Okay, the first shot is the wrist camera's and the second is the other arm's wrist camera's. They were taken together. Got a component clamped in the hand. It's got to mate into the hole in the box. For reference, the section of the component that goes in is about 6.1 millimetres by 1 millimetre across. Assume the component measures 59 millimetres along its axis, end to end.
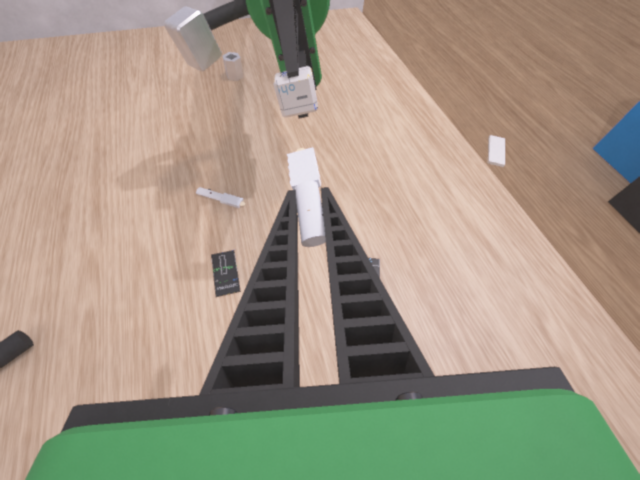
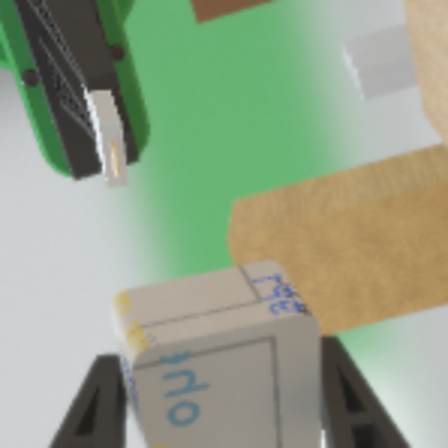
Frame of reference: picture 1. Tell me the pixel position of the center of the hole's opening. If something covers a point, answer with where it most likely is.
(301, 97)
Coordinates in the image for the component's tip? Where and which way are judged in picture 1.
(300, 148)
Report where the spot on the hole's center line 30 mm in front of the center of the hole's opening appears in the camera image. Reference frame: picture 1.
(302, 117)
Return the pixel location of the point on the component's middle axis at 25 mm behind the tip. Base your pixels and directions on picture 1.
(305, 181)
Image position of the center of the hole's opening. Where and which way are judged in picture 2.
(207, 362)
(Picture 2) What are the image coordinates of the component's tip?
(117, 165)
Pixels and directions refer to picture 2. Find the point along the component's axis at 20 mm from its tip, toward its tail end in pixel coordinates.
(107, 131)
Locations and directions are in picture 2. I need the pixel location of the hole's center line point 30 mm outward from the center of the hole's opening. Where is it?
(160, 261)
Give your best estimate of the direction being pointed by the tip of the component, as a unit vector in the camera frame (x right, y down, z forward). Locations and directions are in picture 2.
[0.21, 0.60, -0.77]
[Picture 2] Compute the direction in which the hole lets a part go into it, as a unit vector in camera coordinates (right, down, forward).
[0.30, 0.62, -0.72]
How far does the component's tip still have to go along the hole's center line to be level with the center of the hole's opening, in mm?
65.5 mm
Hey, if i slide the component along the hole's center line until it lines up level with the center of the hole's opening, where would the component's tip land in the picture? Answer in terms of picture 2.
(206, 352)
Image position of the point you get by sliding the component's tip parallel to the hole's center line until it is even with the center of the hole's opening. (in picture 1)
(299, 98)
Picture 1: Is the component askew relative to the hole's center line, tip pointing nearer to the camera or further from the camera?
nearer
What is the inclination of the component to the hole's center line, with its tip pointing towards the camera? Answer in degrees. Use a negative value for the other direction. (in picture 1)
4
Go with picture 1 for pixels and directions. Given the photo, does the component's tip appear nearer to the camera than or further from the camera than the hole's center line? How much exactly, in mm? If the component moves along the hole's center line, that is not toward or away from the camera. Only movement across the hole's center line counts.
0.3 mm further
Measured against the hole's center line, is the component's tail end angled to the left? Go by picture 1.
no
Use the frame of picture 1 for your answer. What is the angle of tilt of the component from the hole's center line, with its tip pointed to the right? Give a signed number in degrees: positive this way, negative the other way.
-4
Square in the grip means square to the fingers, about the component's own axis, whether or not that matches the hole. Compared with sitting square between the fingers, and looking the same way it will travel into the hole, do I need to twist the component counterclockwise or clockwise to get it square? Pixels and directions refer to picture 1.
clockwise
